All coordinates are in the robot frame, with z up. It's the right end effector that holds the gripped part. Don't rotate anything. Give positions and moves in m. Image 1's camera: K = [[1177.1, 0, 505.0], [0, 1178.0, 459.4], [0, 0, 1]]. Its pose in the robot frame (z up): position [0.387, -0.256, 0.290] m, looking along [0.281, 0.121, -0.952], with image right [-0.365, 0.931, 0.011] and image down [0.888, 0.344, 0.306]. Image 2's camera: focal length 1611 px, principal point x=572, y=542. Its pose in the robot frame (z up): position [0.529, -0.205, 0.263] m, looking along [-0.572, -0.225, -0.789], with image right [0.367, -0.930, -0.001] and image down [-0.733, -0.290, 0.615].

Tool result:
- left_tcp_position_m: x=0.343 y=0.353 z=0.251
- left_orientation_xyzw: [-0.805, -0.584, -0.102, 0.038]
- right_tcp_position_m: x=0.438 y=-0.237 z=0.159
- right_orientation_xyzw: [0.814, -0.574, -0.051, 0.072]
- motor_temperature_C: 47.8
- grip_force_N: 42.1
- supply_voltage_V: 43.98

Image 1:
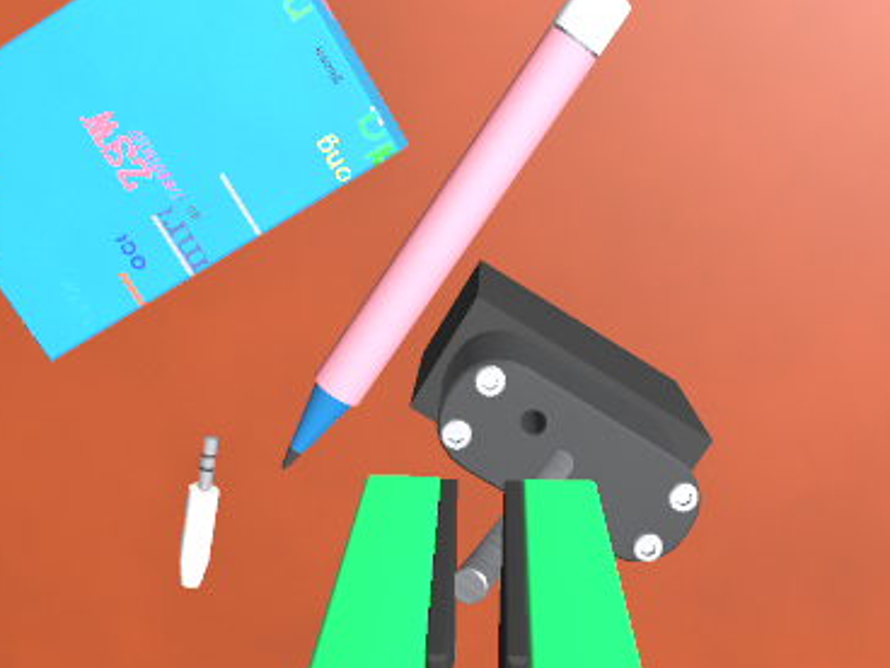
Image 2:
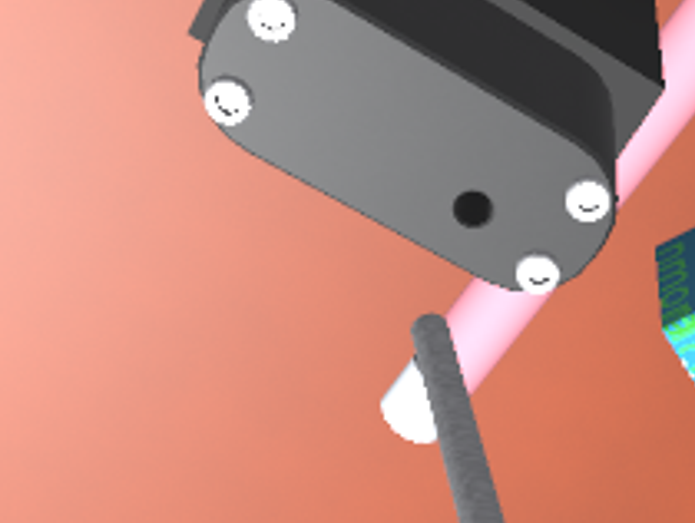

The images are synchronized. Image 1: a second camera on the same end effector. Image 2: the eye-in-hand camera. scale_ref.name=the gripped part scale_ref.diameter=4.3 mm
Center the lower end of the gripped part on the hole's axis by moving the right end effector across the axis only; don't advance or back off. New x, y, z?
x=0.440 y=-0.240 z=0.159
